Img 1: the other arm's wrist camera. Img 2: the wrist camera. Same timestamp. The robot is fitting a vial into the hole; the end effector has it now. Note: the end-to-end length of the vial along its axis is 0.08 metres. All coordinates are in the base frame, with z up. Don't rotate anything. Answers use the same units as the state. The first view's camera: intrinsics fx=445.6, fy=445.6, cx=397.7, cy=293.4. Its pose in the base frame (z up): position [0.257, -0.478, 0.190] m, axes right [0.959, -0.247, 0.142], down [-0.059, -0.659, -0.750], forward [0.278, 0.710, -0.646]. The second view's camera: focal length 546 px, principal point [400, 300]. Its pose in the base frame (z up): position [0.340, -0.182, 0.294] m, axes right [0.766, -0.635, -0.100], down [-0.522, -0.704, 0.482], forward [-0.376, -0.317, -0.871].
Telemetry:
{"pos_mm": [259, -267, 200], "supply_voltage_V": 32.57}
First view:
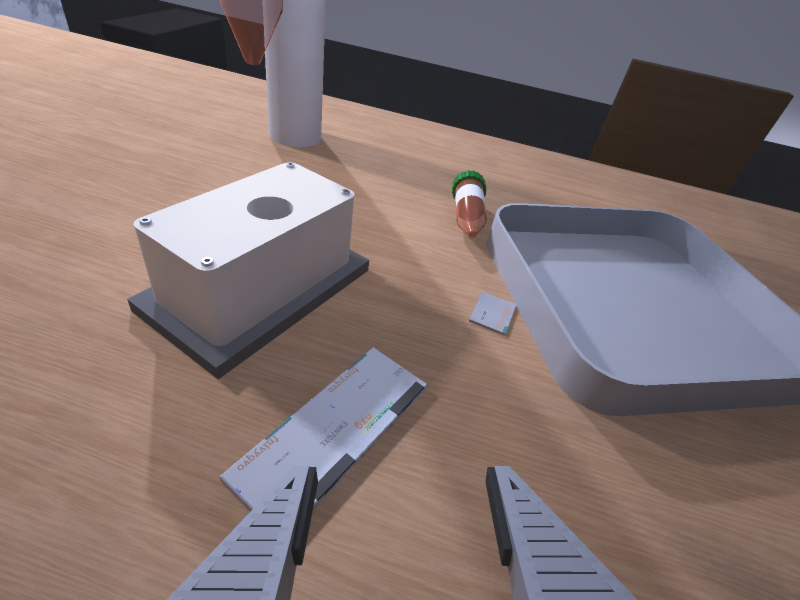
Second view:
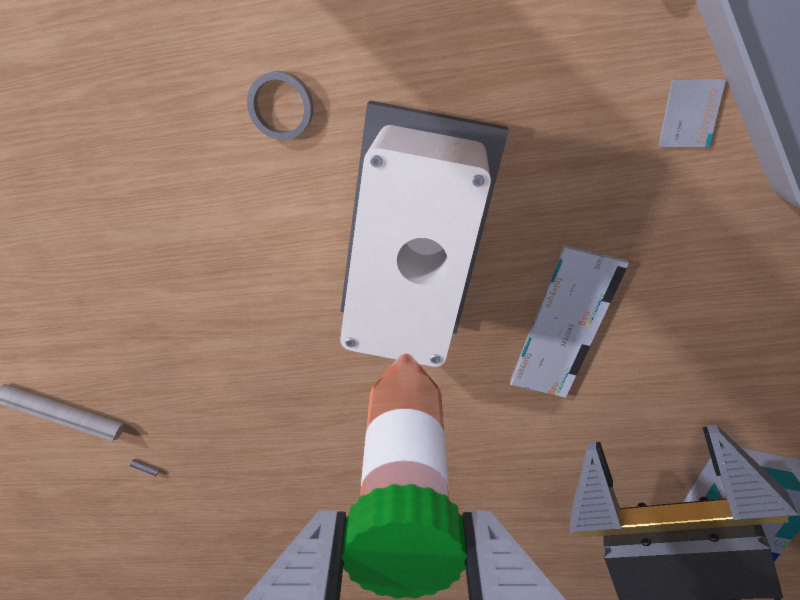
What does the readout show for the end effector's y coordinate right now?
-267
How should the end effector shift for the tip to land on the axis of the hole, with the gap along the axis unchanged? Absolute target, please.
[263, -263, 200]
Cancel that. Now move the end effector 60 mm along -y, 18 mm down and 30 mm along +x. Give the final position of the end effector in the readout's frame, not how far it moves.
[289, -327, 182]
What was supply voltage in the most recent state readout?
32.57 V
